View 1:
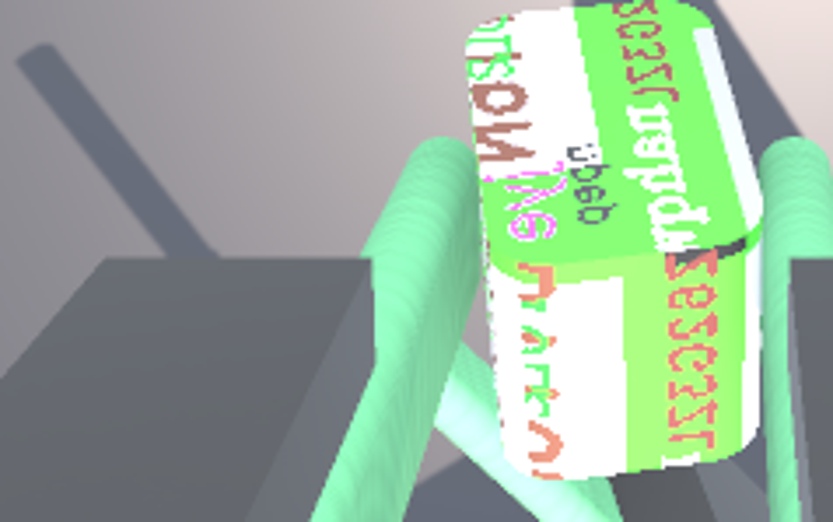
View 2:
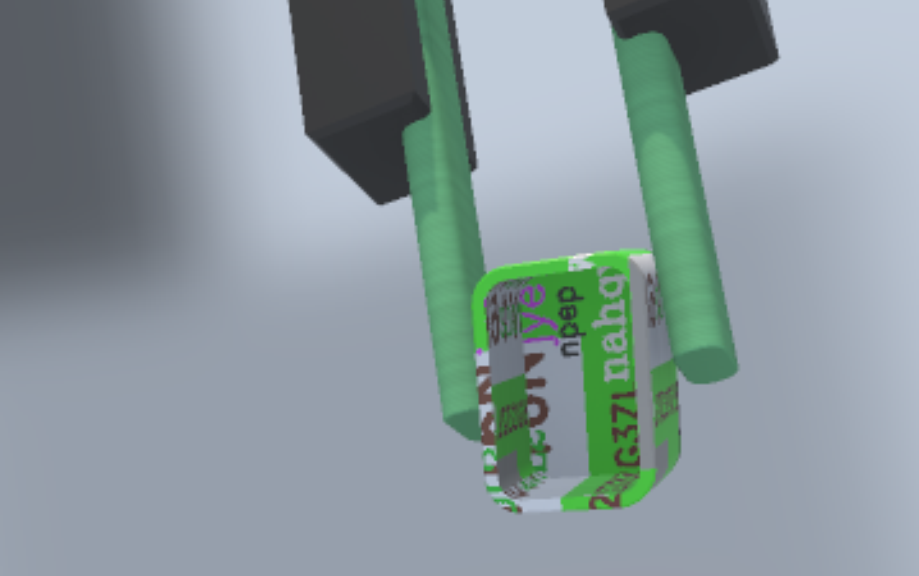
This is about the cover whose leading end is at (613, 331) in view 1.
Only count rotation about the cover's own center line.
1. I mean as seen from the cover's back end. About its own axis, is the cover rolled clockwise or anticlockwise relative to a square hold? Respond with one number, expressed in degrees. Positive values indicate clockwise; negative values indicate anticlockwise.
-10
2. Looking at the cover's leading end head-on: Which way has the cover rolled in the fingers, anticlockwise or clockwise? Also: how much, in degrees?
10° clockwise
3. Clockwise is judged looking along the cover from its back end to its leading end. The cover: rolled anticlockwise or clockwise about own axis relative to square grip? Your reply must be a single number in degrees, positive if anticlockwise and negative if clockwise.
10
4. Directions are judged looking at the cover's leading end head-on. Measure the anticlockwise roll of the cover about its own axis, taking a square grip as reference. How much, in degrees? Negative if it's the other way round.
-10
